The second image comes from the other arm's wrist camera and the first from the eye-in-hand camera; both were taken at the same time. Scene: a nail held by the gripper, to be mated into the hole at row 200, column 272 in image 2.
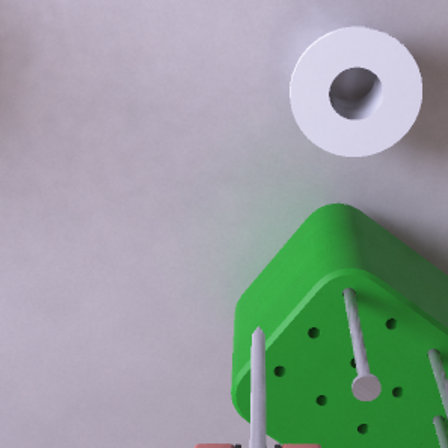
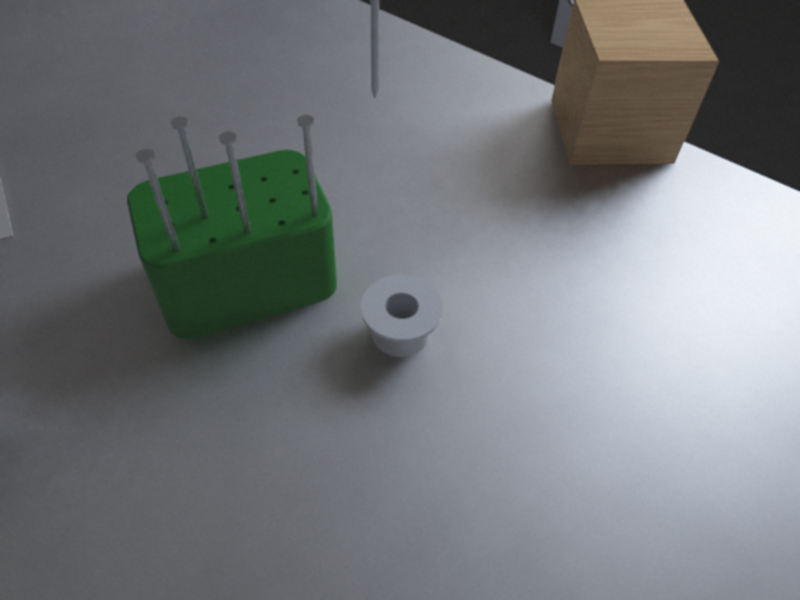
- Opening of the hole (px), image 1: [356, 362]
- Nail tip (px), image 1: [258, 327]
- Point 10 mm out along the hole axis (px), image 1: [360, 384]
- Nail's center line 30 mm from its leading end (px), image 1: [258, 411]
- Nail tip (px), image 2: [374, 98]
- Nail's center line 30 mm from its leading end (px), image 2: [374, 14]
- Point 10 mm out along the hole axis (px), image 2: [269, 180]
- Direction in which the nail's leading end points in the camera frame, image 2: [-0.03, 0.63, 0.78]
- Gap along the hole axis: 44.4 mm
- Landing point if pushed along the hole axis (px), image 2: [375, 195]
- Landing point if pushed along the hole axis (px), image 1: [258, 238]

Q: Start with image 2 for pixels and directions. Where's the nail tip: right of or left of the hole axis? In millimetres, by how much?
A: Right, 39.6 mm

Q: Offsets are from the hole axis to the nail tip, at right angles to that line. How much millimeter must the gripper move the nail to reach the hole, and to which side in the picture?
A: 39.6 mm to the left
